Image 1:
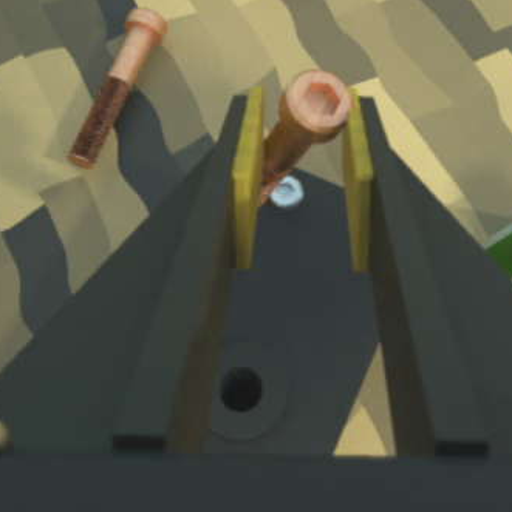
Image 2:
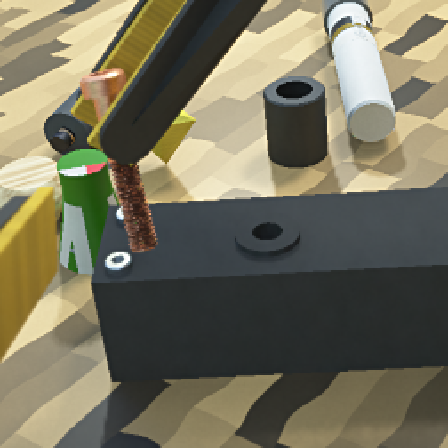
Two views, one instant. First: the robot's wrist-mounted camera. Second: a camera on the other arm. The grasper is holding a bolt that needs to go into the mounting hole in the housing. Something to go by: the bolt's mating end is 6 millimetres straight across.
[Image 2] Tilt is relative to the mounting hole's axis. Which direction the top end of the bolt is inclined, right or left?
It is inclined to the left.

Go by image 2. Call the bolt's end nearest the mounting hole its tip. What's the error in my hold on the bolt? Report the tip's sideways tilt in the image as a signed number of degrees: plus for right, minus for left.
5°

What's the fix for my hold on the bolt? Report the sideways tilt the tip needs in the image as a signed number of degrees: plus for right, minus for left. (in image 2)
-5°

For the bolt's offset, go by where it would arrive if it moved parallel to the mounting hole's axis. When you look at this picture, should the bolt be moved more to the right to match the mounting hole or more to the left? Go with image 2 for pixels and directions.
right

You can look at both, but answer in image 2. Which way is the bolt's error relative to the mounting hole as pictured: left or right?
Left

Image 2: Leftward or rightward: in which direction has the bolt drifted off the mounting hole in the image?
Leftward

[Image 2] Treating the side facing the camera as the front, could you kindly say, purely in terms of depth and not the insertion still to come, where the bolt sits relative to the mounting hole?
In front of it

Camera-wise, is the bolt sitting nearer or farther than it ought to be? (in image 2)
nearer

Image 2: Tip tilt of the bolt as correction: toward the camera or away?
As correction, the tip should be tilted 18° away from the camera.
